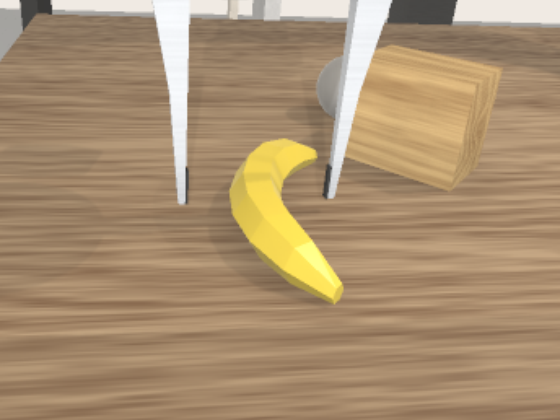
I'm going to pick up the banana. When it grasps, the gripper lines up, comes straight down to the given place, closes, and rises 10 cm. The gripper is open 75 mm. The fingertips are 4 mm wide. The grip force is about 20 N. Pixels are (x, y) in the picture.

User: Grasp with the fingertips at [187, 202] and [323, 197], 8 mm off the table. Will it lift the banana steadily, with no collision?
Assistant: Yes
